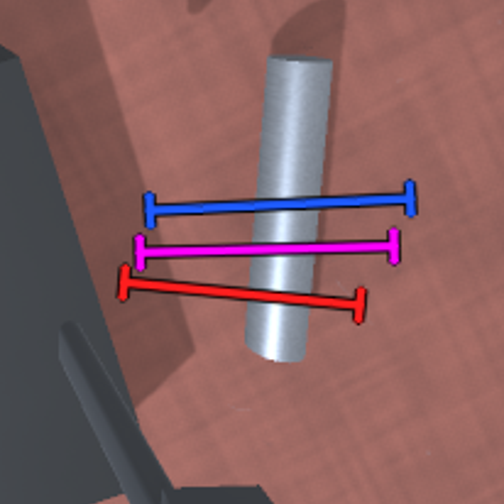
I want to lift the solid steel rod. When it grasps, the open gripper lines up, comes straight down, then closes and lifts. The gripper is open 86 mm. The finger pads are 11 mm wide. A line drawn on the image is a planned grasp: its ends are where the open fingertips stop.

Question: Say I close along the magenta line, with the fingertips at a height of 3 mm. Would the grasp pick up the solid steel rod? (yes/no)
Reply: yes
